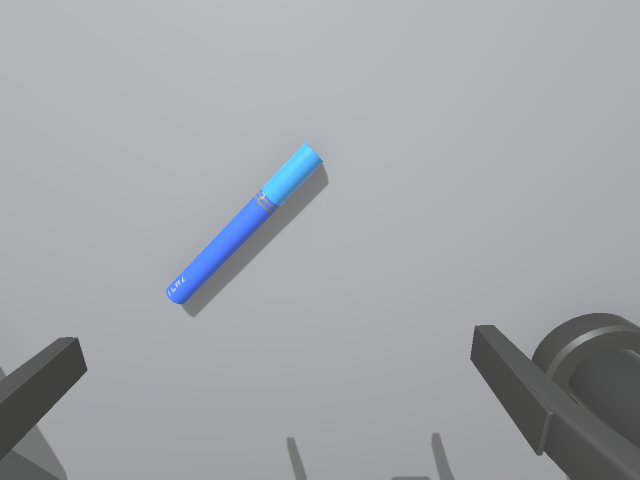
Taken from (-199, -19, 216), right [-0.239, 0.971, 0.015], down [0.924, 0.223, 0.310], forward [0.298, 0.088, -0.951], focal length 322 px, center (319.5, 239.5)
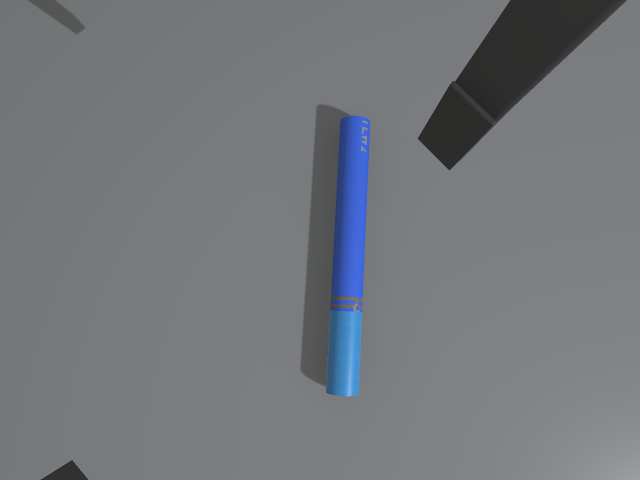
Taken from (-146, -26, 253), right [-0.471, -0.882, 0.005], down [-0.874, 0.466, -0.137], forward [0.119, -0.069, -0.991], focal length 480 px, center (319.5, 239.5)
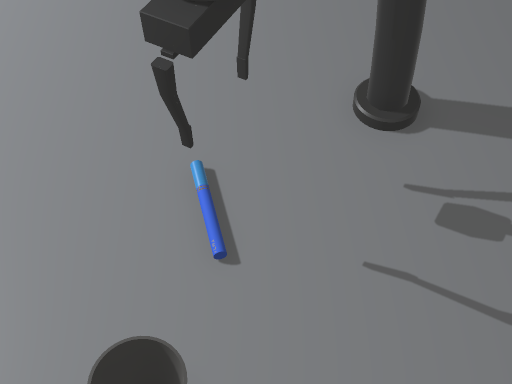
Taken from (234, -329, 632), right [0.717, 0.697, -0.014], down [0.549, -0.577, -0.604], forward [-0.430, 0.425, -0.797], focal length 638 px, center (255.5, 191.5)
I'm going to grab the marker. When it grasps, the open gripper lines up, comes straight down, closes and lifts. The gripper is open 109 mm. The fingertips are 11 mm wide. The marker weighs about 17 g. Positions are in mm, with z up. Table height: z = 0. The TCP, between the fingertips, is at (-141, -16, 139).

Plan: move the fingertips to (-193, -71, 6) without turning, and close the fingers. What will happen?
The fingers miss it, and close on air.

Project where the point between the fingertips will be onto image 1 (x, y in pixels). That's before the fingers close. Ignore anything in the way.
(230, 122)

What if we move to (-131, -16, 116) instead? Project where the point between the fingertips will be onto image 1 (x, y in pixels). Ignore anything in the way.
(280, 328)

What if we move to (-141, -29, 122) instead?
(244, 307)

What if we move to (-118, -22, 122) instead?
(252, 367)

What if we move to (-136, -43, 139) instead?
(180, 343)

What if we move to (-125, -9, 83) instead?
(299, 302)

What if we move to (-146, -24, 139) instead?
(254, 325)

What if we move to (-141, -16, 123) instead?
(283, 317)

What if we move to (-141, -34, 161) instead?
(184, 396)
